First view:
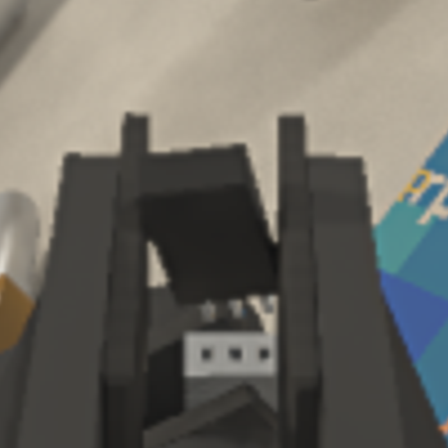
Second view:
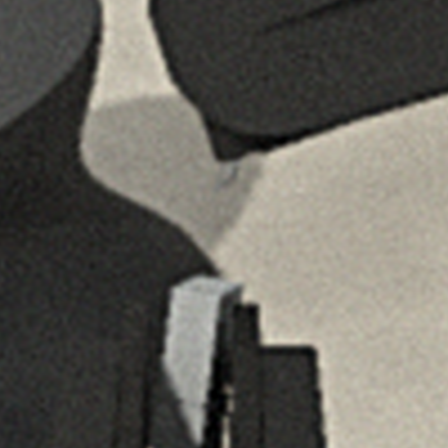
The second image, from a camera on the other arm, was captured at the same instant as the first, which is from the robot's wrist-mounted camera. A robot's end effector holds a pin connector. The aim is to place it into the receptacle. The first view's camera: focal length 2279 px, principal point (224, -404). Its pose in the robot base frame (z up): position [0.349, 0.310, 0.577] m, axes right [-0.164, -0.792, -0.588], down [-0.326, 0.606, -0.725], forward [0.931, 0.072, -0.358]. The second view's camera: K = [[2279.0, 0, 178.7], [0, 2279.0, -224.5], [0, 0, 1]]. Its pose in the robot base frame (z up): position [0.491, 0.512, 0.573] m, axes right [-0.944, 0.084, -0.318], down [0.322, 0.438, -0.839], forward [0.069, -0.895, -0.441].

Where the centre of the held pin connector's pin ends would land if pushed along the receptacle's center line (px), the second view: (212, 286)
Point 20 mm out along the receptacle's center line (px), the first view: (239, 240)
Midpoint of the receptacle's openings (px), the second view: (209, 285)
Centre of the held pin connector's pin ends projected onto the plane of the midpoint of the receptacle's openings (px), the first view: (237, 356)
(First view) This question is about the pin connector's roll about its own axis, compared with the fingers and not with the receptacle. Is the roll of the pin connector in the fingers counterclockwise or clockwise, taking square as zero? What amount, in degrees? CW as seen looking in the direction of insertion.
Counterclockwise, 4 deg
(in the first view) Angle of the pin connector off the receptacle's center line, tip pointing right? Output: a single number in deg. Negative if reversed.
7
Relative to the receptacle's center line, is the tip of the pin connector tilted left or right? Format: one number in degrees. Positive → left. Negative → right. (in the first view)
-7
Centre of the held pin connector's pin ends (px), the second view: (225, 184)
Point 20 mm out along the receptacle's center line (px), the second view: (240, 41)
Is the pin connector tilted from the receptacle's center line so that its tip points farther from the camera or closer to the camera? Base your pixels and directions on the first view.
Farther
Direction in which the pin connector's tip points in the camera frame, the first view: [0.12, 0.59, 0.80]
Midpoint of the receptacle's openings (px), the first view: (236, 354)
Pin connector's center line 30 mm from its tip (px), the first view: (191, 175)
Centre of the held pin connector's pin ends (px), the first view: (238, 312)
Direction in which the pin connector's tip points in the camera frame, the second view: [-0.22, 0.97, 0.10]
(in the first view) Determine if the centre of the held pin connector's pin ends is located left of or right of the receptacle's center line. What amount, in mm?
Right, 0.1 mm
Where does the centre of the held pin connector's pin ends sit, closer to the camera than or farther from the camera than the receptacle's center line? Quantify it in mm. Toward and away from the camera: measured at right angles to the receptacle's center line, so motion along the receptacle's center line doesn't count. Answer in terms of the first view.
Closer, 0.3 mm
